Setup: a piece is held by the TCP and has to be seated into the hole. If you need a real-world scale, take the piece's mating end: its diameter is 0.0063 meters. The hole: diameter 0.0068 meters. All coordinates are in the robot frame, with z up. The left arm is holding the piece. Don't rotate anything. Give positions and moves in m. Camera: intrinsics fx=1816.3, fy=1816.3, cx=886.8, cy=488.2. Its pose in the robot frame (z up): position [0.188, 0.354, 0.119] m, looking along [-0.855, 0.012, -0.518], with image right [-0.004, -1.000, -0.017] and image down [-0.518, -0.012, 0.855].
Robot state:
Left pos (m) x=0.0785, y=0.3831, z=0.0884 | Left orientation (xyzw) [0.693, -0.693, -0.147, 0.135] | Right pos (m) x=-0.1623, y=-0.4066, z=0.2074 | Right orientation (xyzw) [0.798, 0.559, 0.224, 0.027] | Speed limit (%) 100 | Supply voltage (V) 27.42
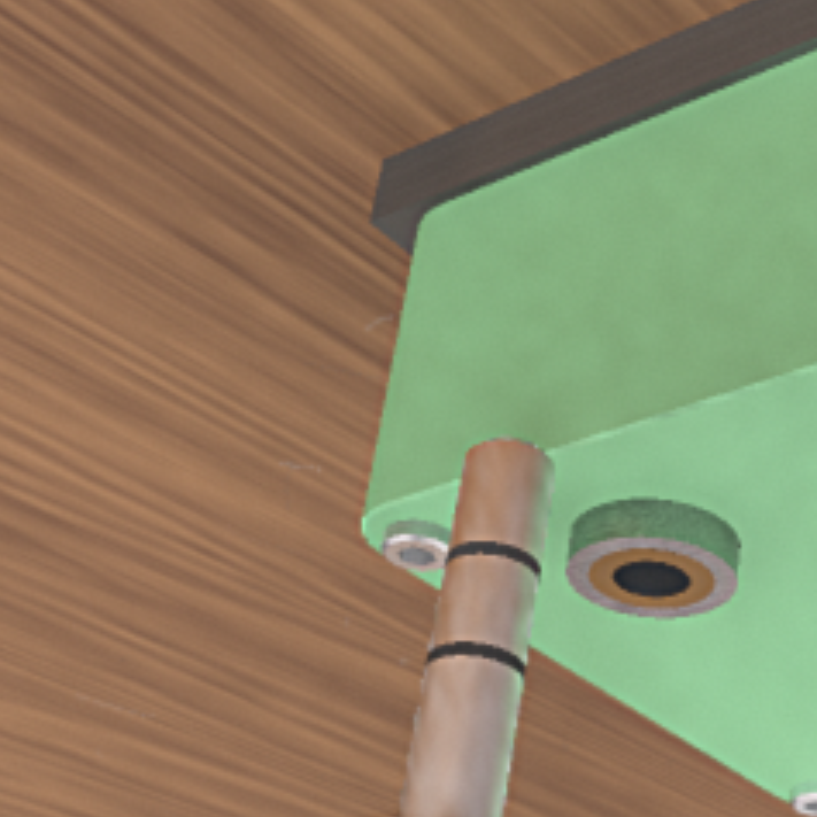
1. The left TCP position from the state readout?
x=0.0785, y=0.3831, z=0.0884
